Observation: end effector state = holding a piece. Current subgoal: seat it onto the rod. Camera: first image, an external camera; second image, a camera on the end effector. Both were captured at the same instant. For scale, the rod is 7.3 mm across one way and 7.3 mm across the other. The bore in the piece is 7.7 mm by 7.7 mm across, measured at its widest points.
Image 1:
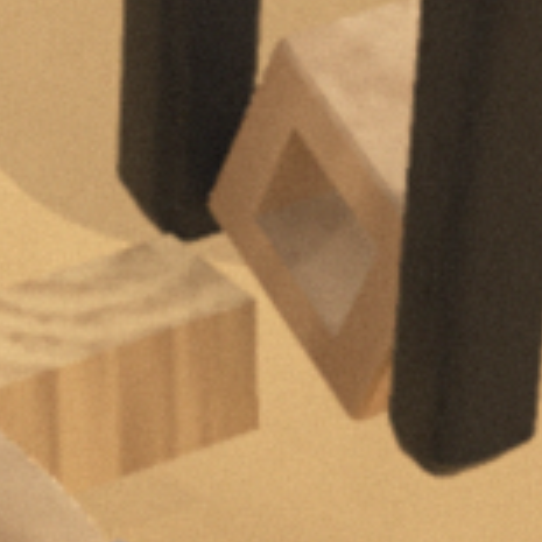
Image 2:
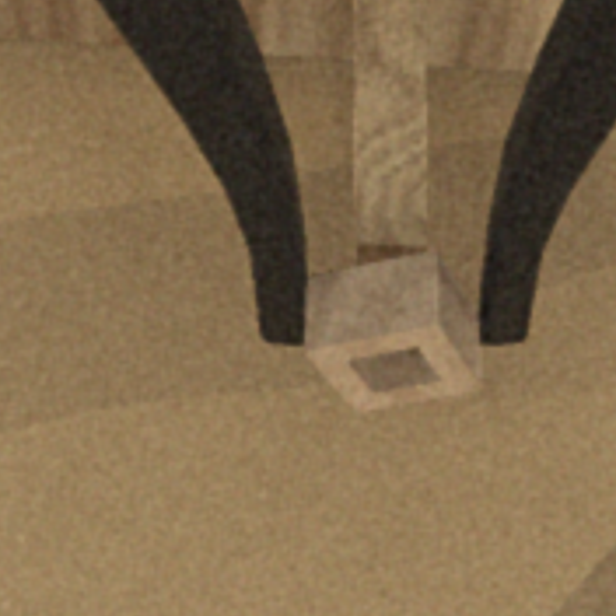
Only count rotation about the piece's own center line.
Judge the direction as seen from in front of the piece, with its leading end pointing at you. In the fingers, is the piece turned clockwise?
yes
